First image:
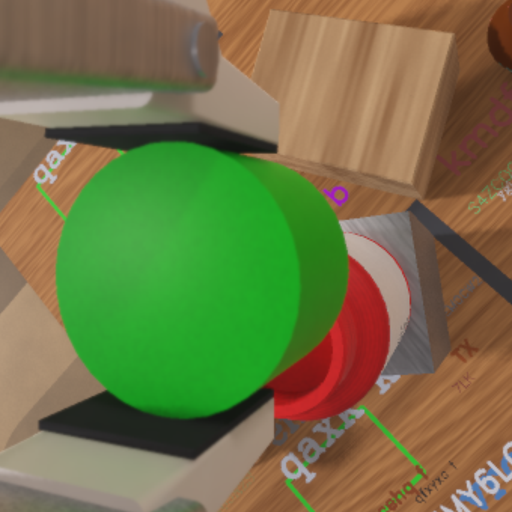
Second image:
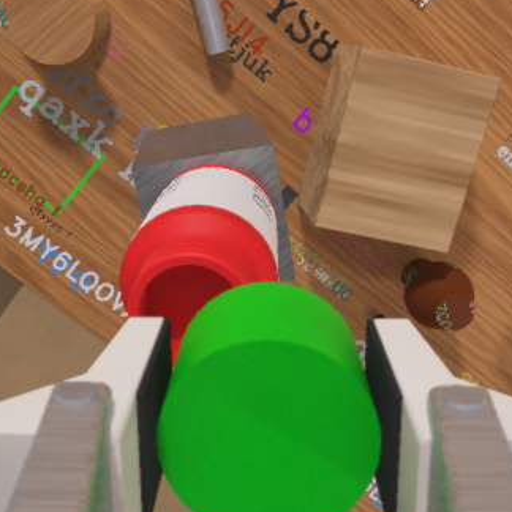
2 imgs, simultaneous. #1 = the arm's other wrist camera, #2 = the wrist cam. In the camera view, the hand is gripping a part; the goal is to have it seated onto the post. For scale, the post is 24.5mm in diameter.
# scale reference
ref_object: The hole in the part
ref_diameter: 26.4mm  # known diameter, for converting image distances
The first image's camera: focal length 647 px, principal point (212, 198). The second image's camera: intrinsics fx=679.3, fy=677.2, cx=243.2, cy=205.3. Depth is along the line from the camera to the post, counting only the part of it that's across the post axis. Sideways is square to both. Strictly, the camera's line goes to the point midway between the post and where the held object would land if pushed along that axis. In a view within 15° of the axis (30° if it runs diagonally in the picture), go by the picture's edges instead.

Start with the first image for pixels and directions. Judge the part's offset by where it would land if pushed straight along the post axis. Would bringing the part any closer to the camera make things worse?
Yes

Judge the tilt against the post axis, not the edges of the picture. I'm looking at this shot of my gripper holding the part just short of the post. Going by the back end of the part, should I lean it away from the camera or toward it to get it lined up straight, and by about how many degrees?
Toward the camera, 2°

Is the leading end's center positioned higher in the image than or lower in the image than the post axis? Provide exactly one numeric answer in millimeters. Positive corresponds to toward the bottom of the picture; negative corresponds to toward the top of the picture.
-13

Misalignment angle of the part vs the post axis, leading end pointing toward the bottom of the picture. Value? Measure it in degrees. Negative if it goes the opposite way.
1
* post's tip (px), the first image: (272, 344)
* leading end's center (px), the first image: (243, 264)
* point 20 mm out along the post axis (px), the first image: (229, 372)
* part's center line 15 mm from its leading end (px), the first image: (196, 273)
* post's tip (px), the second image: (190, 314)
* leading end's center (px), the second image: (268, 366)
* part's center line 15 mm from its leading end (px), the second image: (268, 414)
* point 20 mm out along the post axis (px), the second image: (176, 365)
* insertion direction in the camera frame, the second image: [0.04, -0.26, 0.96]
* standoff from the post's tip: 18 mm
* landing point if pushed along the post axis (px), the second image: (268, 319)
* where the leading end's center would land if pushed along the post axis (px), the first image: (279, 255)

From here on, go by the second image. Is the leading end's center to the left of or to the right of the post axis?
right

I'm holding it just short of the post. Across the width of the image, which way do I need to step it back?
To the left.
